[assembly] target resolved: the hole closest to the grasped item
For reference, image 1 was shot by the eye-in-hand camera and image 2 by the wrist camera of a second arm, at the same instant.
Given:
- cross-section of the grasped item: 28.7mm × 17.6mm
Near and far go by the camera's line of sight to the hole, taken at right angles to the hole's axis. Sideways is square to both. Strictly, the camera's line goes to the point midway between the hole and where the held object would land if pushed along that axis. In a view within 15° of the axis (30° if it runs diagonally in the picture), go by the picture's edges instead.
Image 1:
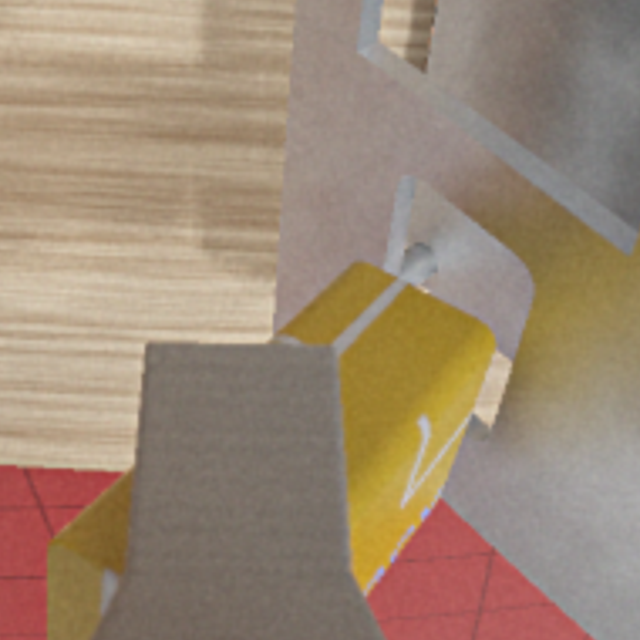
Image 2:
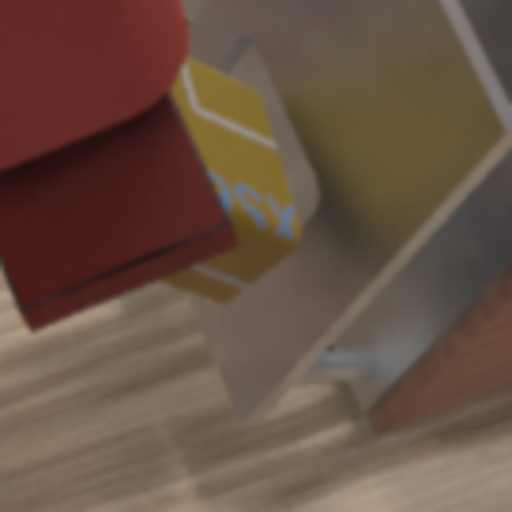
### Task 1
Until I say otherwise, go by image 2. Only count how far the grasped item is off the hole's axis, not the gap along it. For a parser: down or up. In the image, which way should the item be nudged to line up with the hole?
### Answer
up
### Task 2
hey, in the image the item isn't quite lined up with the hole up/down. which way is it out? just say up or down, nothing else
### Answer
down
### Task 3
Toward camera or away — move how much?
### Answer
4.6 mm away from the camera.
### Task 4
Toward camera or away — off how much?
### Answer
4.6 mm toward the camera.
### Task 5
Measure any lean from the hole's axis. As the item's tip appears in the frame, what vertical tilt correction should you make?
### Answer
Tip tilted up
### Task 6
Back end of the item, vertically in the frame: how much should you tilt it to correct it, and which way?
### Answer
18°, down
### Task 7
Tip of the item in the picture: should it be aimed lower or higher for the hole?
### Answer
higher
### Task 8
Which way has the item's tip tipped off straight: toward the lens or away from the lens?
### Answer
Away from the lens, by 7°.
